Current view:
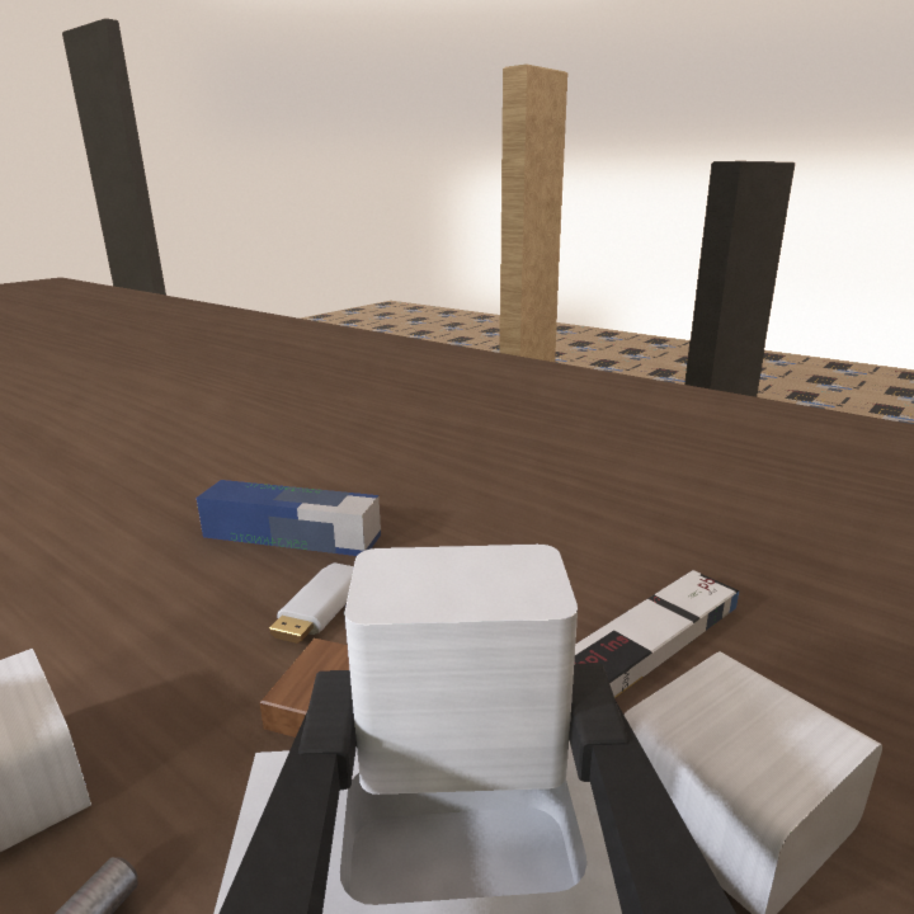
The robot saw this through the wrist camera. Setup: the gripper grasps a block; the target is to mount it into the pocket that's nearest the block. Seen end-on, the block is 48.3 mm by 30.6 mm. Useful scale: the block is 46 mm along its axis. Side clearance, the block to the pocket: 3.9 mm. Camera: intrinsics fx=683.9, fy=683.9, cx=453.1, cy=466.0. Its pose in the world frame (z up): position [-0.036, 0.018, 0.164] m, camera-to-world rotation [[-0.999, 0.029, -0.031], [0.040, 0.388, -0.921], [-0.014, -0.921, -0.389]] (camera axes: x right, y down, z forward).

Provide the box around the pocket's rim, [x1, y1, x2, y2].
[336, 752, 595, 907]
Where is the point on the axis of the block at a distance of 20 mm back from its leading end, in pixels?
(460, 676)
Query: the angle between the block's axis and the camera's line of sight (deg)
45
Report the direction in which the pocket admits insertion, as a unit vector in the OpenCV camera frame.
[0.01, 0.92, 0.39]
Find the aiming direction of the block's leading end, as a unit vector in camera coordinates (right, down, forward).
[0.01, 0.92, 0.39]
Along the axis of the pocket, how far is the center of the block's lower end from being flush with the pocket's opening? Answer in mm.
15 mm
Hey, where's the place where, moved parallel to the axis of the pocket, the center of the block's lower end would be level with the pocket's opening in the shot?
(462, 784)
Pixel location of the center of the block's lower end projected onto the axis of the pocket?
(460, 775)
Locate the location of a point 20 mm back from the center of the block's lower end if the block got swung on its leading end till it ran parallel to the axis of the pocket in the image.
(460, 676)
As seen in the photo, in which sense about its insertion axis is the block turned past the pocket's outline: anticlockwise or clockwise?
clockwise
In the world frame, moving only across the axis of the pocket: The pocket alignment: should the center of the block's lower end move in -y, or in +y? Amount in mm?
11 mm +y
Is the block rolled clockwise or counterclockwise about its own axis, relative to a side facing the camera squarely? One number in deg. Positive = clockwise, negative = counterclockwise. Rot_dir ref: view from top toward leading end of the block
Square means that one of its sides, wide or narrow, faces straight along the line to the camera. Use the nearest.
-2
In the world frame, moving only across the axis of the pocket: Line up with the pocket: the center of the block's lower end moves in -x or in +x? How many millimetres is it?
1 mm +x
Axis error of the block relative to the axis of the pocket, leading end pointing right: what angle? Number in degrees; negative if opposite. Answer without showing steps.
0
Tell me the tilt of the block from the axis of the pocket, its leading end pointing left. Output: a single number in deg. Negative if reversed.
0
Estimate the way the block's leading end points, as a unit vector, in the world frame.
[0.00, 0.00, -1.00]
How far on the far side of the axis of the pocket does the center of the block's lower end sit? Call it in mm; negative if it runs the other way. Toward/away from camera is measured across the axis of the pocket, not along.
11
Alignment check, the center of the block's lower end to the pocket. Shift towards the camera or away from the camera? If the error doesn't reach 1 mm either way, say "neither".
towards
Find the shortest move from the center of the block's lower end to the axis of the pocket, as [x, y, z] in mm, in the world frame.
[0.9, 10.8, 0.0]
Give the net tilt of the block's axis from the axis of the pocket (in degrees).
0
